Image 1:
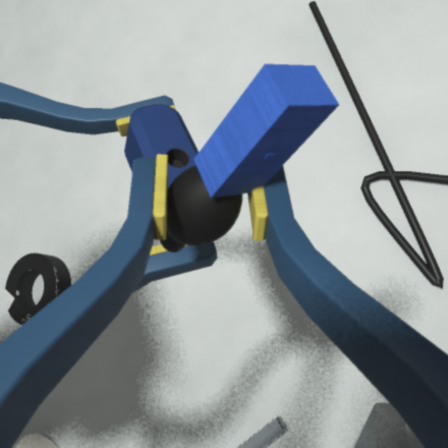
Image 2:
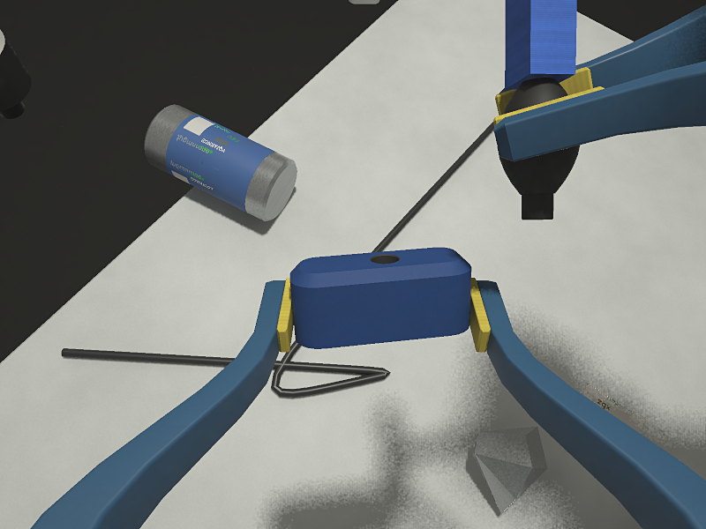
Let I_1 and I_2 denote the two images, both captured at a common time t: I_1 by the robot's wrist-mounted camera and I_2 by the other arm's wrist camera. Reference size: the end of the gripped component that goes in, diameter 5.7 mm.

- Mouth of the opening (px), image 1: (177, 157)
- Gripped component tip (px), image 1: (171, 241)
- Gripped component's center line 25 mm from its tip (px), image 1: (225, 176)
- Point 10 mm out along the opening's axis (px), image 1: (184, 134)
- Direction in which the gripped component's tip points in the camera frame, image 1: [-0.40, 0.59, 0.70]
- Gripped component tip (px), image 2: (537, 219)
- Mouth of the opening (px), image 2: (384, 258)
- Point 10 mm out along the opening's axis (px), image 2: (383, 213)
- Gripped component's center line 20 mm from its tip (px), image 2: (538, 112)
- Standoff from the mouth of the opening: 10.1 mm
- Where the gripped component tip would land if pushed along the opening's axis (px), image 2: (533, 269)
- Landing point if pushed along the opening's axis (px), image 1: (163, 262)
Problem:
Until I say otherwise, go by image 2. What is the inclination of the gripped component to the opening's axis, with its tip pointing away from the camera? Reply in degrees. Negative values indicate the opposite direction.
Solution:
-14
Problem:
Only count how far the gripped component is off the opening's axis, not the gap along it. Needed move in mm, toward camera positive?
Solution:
-5.1 mm
